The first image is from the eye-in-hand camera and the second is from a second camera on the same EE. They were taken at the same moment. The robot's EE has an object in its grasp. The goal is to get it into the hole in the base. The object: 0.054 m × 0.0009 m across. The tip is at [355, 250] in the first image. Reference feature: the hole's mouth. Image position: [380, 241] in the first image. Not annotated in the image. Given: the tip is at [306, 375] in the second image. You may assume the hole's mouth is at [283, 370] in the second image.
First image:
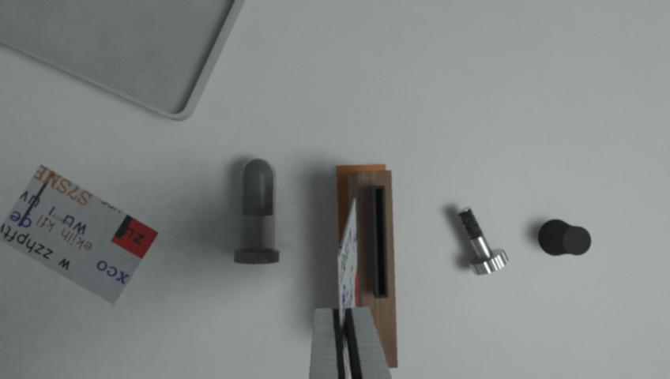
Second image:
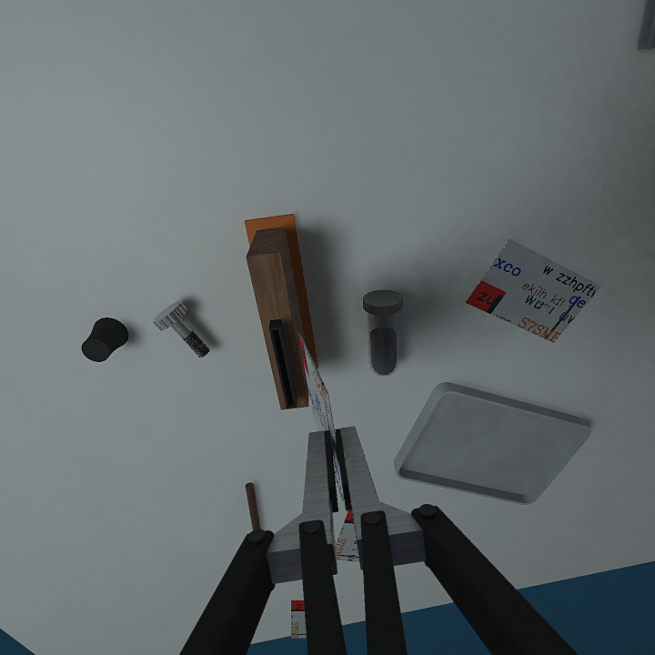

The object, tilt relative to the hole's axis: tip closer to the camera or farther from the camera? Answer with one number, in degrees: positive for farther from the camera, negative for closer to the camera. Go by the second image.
+14
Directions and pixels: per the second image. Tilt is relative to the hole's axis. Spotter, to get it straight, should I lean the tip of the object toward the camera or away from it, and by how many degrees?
Toward the camera, 14°
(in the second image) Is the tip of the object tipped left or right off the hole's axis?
left
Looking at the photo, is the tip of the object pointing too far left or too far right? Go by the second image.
It's pointing too far left.
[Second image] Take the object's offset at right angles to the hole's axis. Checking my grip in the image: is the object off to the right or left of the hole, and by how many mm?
Right, 14 mm
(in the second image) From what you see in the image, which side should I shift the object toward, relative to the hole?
The left
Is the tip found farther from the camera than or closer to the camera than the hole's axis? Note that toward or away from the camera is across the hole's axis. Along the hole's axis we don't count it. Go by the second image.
closer
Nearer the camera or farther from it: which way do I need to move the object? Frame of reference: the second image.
Farther from it.
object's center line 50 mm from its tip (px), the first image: [348, 290]
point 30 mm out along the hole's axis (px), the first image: [391, 247]
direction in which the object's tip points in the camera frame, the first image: [0.10, -0.20, 0.98]
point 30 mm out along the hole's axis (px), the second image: [280, 401]
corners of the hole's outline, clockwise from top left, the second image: [272, 330], [278, 329], [293, 405], [288, 406]
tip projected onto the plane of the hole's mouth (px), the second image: [306, 363]
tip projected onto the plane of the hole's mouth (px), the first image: [353, 247]
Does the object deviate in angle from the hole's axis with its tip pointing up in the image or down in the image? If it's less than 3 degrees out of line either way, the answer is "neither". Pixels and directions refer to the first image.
up
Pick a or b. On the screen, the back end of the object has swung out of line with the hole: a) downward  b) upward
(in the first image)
a
